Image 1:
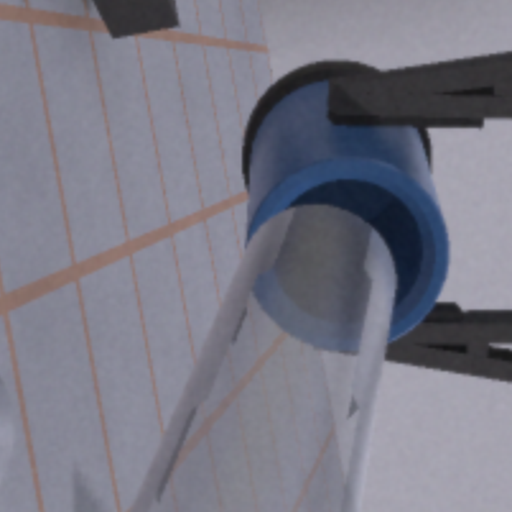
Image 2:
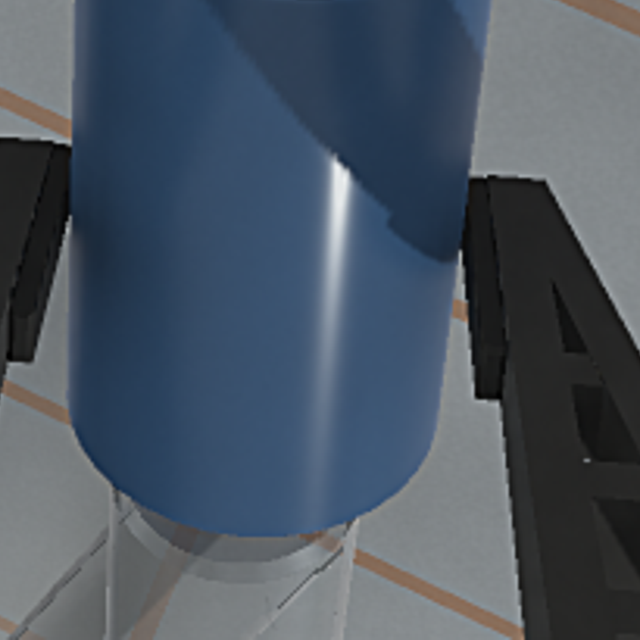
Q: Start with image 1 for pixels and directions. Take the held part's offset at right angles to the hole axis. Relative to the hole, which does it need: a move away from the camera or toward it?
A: away

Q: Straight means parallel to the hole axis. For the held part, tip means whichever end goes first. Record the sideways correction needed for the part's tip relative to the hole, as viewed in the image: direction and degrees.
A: Left, 6°

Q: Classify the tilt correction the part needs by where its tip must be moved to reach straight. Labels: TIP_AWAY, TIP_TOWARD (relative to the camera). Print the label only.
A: TIP_TOWARD

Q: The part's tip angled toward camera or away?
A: away

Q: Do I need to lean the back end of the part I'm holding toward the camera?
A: No.

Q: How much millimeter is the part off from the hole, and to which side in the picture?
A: 4 mm to the left
